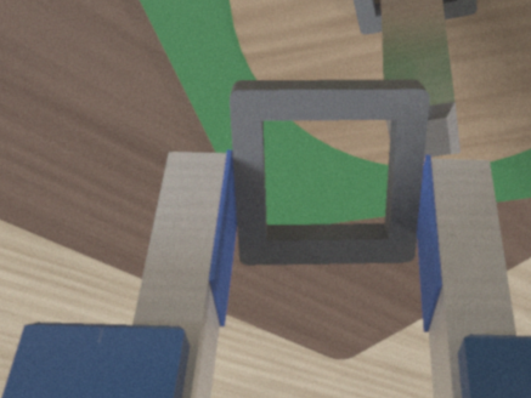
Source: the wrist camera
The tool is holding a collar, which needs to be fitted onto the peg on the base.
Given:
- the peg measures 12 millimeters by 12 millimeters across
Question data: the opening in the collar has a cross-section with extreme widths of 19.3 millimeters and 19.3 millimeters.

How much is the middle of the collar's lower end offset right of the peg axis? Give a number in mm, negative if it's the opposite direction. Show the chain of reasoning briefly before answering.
Leading end at (326, 168), peg at (424, 140)
Gap along the axis ≈ 13.5 mm
Pushed straight on, it lands at (329, 112)
Its miss has a component of 94.0 px left
Scale that way ≈ 5.83 px/mm
Offset = 94.0 / 5.83 = 16.1 mm
So: -16.1
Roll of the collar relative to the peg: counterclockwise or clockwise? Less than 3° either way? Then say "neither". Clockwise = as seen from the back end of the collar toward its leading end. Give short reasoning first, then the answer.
Across its leading end, its midline runs from (236, 169) to (415, 168)
Matched to the peg, that would run from (240, 190) to (414, 147)
So it's rolled about 14° clockwise
So: clockwise
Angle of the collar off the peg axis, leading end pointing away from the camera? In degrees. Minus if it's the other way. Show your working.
Leading end at (326, 168)
10 mm back along its center line: (330, 195)
If it were straight, that would be at (324, 217)
The difference has a component of 17.6 px towards the camera
At about 4.61 px/mm, that's 17.6 / 4.61 = 3.8 mm
Its back end leans asin(3.8 / 10) = 22° that way, so its leading end points away from the camera
So: 22
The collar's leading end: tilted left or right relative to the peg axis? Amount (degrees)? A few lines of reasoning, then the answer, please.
Leading end at (326, 168)
10 mm back along its center line: (330, 195)
If it were straight, that would be at (324, 217)
The difference has a component of 7.8 px right
At about 6.83 px/mm, that's 7.8 / 6.83 = 1.1 mm
Its back end leans asin(1.1 / 10) = 6° that way, so its leading end points left
So: left, 6°
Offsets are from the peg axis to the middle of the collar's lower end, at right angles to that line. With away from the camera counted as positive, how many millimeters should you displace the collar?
7.1 mm
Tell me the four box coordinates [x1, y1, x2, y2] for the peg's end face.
[395, 117, 451, 161]
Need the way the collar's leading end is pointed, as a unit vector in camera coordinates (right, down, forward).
[-0.05, -0.50, 0.86]
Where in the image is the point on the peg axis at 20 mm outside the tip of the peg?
(430, 227)
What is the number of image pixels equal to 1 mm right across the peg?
5.8
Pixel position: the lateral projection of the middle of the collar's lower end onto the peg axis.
(428, 196)
